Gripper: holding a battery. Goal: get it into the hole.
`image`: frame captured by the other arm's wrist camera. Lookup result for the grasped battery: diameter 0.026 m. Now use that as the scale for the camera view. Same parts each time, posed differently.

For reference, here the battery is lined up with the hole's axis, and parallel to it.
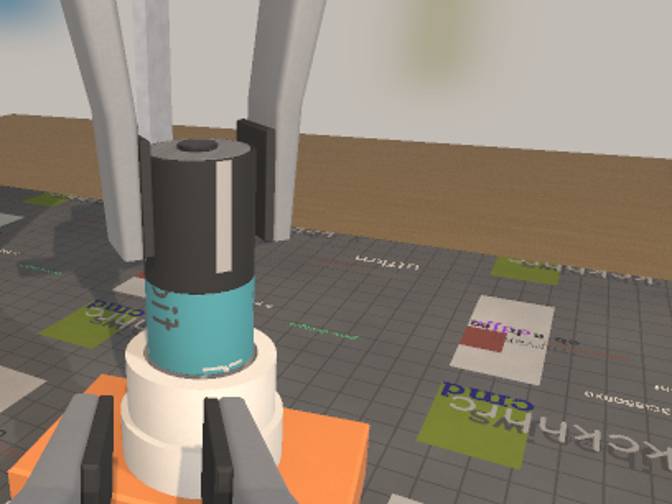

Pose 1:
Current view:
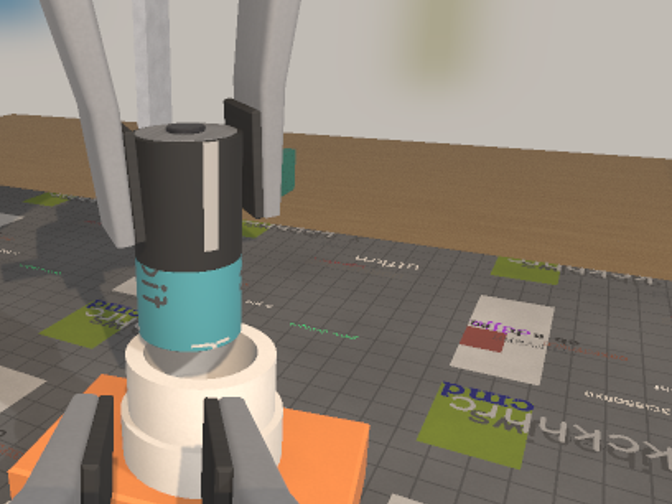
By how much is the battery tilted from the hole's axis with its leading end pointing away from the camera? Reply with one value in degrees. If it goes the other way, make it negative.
0
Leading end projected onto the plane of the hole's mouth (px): x=190, y=339
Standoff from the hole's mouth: 3.0 mm

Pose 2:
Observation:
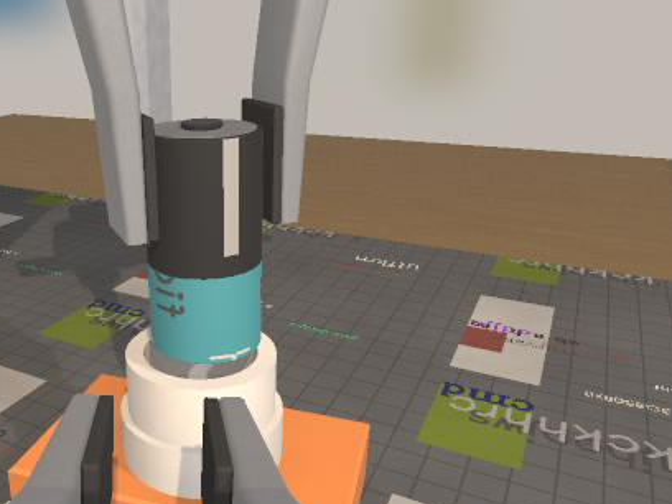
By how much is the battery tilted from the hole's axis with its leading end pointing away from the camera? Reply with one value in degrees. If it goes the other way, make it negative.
0
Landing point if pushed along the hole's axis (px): x=206, y=358
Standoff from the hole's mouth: 5.4 mm

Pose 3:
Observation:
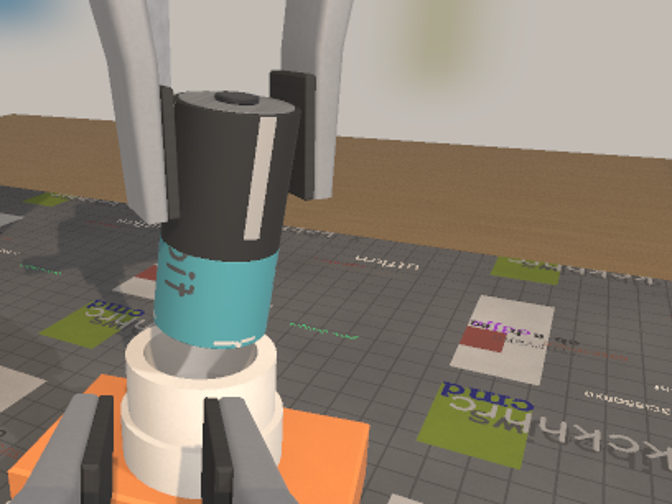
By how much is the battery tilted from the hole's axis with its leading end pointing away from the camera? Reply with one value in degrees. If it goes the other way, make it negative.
2
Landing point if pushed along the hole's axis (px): x=209, y=366
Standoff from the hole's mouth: 11.8 mm

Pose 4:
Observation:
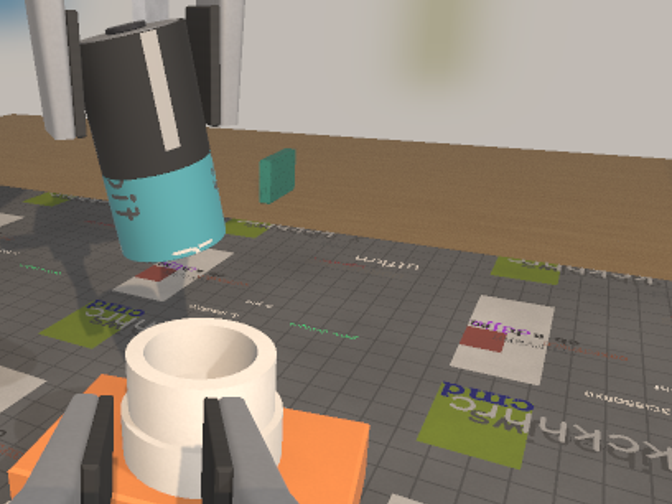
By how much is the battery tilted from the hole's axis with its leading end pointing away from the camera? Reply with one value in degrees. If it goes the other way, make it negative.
2
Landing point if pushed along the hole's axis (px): x=176, y=335
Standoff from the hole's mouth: 25.8 mm

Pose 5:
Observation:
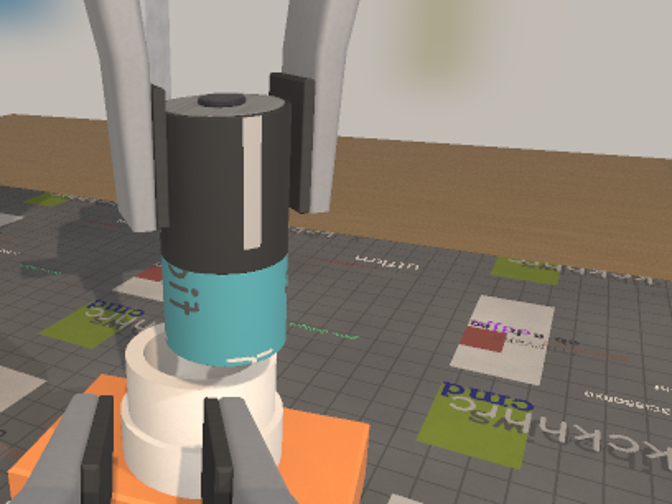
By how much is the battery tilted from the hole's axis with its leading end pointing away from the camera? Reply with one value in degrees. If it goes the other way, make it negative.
2
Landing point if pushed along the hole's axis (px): x=225, y=385
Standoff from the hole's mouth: 12.2 mm

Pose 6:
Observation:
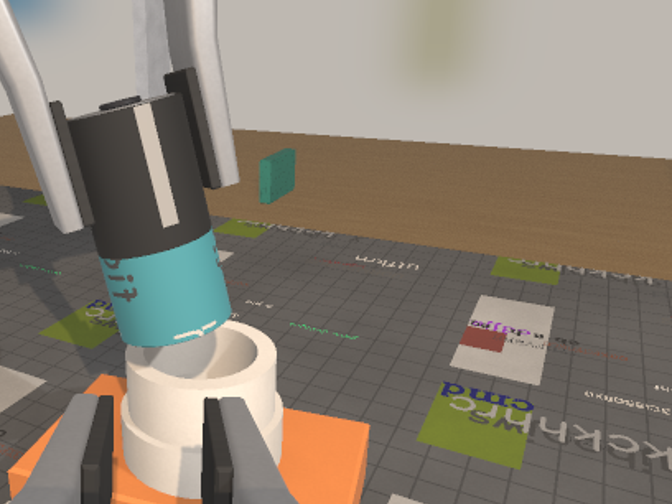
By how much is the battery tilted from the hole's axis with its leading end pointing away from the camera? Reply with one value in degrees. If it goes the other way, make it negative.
-5
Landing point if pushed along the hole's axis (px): x=177, y=367
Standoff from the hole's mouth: 11.6 mm
